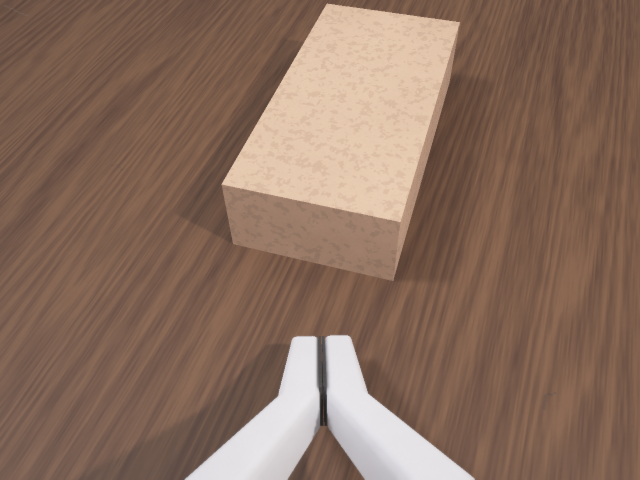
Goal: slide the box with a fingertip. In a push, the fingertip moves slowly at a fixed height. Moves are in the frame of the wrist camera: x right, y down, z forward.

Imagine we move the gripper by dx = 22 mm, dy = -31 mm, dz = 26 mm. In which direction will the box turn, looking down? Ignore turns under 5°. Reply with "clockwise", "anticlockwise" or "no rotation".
anticlockwise

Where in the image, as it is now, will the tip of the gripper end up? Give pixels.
(393, 236)

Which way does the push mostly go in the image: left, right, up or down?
up

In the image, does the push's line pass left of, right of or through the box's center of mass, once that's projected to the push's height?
Right of it

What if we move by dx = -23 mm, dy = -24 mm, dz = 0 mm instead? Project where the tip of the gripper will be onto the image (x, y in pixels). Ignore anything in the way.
(235, 263)

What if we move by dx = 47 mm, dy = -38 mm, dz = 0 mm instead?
(501, 207)

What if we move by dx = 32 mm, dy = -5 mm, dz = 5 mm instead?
(439, 332)

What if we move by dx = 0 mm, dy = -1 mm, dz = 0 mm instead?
(321, 349)
